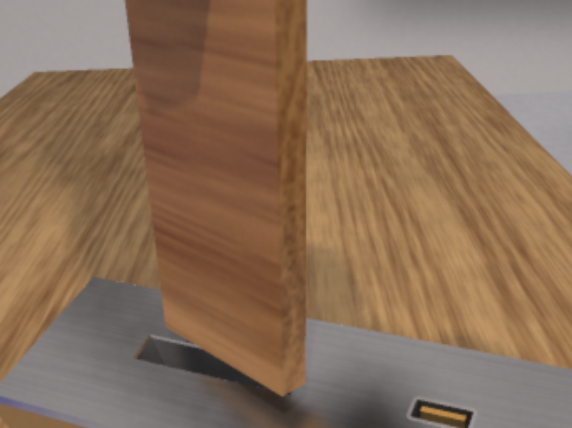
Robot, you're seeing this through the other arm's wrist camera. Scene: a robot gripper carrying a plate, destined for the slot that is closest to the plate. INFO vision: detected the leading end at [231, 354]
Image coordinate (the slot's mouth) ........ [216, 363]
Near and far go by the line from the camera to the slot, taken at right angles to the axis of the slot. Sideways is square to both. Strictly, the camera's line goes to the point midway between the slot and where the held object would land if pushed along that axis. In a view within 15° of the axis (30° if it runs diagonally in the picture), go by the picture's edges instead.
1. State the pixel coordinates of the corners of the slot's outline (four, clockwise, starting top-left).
[151, 336], [302, 369], [289, 393], [135, 357]
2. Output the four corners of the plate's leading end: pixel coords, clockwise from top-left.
[165, 327], [188, 318], [305, 384], [282, 397]
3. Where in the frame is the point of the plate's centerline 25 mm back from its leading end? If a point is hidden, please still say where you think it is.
[224, 250]
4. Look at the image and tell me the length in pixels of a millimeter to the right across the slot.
4.3
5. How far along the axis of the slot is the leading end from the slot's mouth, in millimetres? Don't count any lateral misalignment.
4.4 mm
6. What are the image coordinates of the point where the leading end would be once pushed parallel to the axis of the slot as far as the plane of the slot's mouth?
[236, 367]
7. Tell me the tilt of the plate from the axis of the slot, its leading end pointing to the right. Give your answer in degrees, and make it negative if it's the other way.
-14.1
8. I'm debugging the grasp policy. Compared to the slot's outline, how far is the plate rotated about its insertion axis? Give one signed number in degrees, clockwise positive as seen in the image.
20.4°
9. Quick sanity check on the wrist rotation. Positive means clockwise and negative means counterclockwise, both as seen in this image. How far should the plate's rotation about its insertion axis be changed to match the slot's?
-20.4°
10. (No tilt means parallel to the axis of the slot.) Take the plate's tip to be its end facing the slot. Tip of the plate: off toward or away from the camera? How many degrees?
Toward, 11.7°
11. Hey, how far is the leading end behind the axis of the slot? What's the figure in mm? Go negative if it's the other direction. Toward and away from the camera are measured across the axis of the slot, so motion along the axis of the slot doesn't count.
-3.6
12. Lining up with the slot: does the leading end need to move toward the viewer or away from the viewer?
away
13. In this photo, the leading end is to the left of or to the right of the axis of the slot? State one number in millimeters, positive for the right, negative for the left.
4.0
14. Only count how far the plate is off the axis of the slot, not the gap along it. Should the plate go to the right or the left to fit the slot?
It should go to the left.
